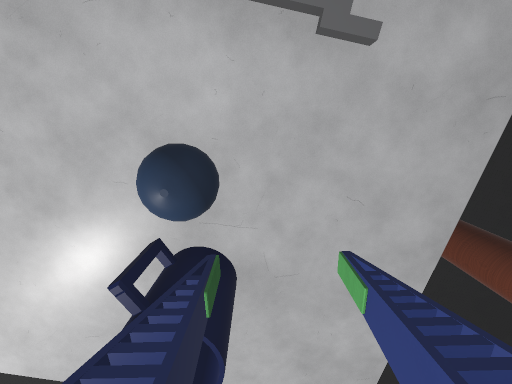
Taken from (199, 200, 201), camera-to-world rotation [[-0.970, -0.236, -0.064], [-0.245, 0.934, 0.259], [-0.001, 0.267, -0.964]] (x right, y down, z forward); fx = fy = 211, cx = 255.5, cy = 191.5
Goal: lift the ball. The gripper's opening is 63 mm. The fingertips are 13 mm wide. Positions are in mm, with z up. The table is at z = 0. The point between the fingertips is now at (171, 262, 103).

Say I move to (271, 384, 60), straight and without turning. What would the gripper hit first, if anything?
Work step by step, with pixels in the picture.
Path of the gripper's tip: (278, 263) to (120, 329)
Height above the table: 103 mm to 60 mm
After 79 mm, a finger hits the mug at (137, 306).
Answer: The mug
